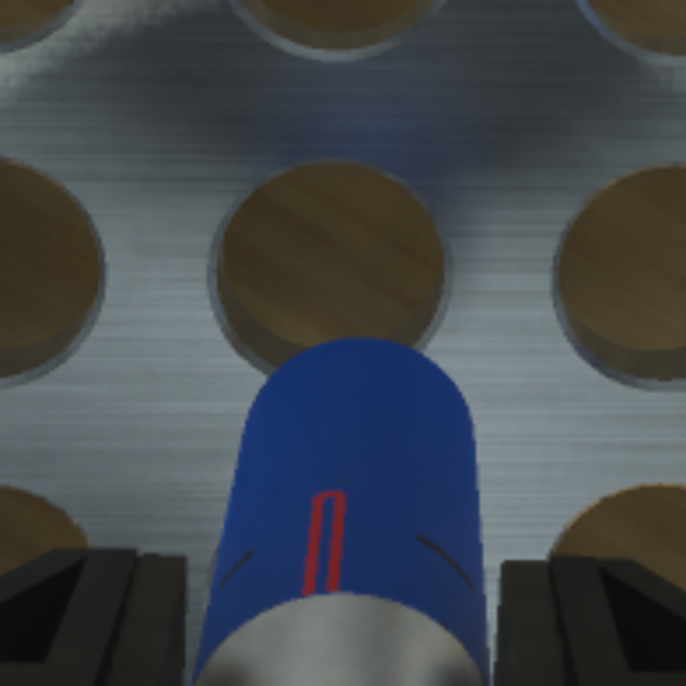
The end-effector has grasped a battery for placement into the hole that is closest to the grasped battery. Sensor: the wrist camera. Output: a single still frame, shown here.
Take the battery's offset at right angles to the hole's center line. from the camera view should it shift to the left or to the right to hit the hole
to the left
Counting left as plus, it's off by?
-3 mm
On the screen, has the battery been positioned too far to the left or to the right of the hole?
It has been positioned too far to the right.
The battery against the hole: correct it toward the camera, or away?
toward the camera
